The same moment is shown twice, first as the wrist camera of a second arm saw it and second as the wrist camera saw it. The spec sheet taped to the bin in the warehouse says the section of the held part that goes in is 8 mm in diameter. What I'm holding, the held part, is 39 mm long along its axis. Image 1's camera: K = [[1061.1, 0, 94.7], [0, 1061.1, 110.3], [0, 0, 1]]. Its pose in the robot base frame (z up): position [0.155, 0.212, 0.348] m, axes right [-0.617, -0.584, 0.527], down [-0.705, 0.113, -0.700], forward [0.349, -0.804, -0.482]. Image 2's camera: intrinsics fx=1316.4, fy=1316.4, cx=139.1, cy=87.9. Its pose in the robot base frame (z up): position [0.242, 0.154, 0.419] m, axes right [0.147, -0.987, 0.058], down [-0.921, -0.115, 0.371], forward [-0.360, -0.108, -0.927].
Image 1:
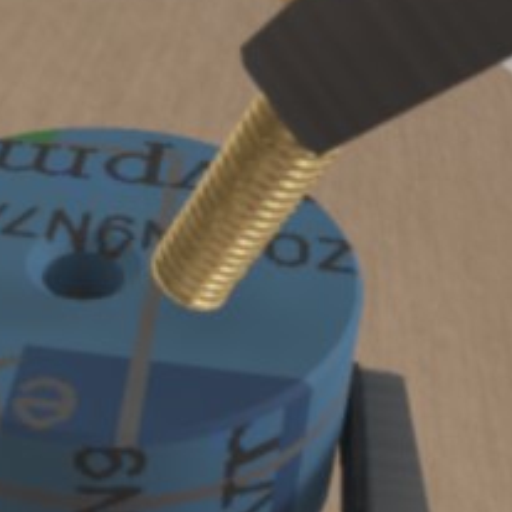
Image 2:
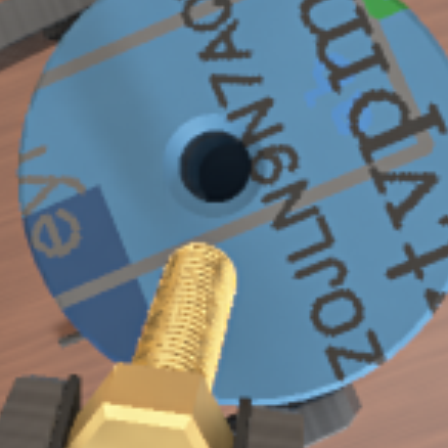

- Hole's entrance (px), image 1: (83, 263)
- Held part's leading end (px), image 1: (188, 276)
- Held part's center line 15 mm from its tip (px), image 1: (262, 171)
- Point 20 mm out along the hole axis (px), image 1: (86, 85)
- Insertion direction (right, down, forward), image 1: [-0.02, 0.88, 0.48]
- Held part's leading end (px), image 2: (200, 274)
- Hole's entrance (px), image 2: (213, 165)
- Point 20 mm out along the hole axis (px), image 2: (192, 153)
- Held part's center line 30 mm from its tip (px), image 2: (157, 424)
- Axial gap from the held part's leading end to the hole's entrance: 4.1 mm
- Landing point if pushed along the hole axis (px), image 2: (204, 274)
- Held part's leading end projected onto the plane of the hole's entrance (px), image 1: (185, 311)
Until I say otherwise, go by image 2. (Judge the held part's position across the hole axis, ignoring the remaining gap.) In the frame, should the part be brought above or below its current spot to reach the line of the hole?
Above
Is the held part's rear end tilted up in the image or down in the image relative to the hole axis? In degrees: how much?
Down, 24°
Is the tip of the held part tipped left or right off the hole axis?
Right
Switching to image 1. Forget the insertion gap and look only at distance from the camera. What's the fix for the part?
Move it away from the camera.
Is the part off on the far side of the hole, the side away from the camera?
No
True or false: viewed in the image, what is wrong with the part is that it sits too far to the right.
True
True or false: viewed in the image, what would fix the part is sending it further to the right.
False
